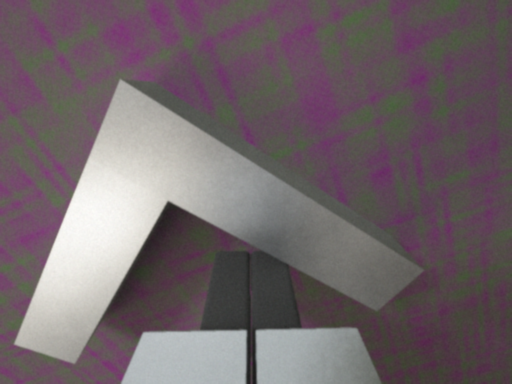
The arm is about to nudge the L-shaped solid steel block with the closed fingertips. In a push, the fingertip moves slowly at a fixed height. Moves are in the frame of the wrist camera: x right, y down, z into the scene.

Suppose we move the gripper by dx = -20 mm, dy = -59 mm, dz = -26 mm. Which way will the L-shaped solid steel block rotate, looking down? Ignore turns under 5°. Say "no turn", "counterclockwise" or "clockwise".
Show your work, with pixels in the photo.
The push goes from (250, 269) to (177, 87).
In the photo, it goes mostly up.
The center of mass is at (191, 231).
The push's line passes right of the center of mass.
Pushing up, right of the center of mass, turns it counterclockwise.
Answer: counterclockwise

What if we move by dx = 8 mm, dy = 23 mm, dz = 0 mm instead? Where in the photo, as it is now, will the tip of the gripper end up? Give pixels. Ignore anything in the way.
(271, 328)

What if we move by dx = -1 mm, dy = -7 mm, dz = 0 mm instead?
(247, 250)
